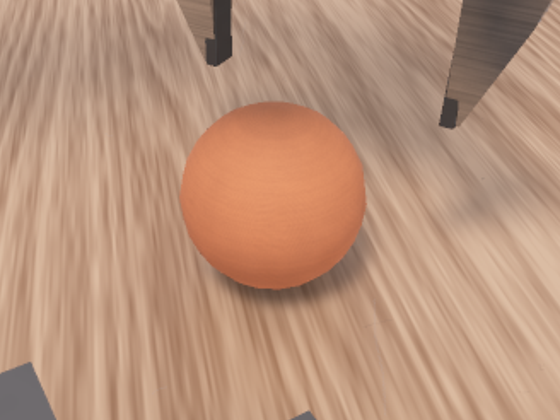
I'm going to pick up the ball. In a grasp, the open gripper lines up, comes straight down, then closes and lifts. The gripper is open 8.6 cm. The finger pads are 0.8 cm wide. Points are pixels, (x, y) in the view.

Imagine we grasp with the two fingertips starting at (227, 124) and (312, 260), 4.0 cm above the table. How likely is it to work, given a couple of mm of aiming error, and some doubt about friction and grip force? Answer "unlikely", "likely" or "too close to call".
likely
